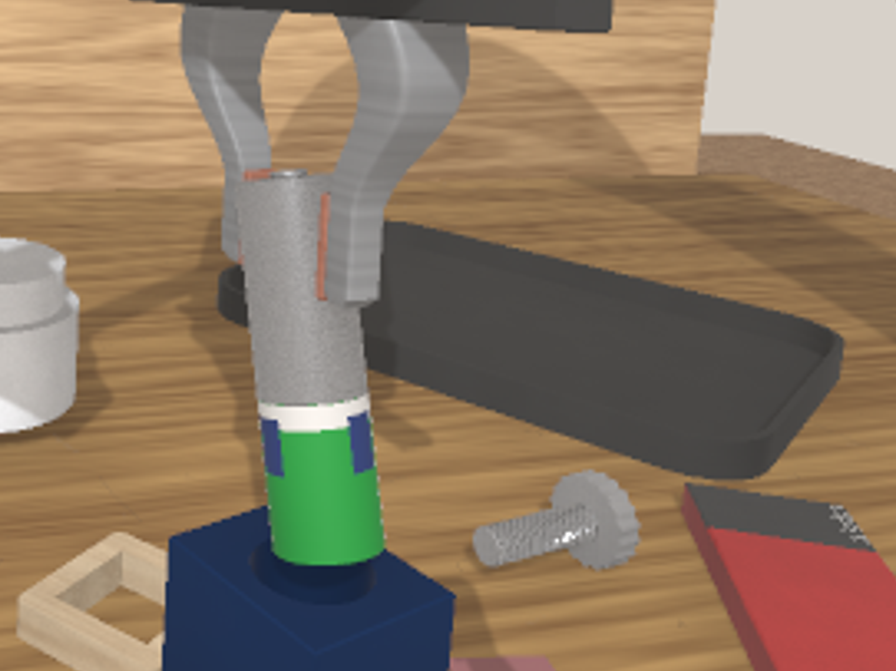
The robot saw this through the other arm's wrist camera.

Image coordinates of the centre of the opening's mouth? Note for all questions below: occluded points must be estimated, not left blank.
[312, 567]
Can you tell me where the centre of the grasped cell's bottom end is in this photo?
[329, 548]
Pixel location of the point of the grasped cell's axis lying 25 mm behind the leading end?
[314, 413]
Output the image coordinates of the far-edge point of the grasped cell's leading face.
[332, 531]
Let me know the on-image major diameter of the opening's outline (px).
127
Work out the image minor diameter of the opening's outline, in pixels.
68
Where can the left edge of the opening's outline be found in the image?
[250, 557]
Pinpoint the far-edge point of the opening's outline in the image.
[315, 535]
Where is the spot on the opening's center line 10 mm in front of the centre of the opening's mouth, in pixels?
[316, 517]
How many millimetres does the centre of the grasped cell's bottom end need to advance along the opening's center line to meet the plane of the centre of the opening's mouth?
3 mm
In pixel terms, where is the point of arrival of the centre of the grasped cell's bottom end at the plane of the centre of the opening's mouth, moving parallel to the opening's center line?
[328, 562]
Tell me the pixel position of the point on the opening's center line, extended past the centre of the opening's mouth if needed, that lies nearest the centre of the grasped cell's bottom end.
[313, 553]
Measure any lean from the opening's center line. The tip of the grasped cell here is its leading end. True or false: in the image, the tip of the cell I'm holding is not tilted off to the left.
True
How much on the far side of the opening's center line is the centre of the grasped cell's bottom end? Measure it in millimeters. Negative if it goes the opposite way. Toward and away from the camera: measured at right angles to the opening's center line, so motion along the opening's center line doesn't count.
+3
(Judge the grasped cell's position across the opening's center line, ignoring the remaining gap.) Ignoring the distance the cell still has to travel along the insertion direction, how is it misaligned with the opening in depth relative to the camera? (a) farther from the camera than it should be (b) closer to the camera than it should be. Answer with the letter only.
a
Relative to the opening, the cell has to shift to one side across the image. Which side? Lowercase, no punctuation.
left
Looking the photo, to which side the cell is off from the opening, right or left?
Right
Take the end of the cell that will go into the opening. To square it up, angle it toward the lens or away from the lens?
Away from the lens
